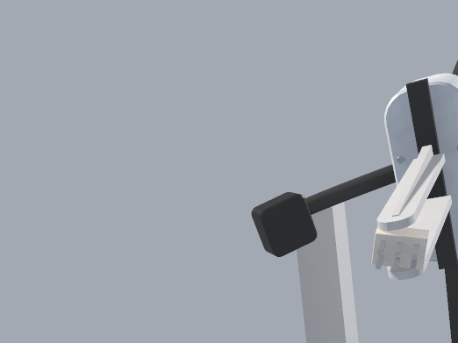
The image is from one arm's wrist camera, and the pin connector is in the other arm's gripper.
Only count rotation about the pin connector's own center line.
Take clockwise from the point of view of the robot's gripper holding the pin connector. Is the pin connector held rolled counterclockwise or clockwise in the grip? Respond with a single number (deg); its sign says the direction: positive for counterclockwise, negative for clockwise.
17.4

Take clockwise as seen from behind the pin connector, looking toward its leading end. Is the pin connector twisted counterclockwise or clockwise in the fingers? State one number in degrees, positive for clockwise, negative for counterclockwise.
-17.4

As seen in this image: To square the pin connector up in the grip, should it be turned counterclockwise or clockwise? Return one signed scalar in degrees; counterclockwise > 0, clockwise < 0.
17.4
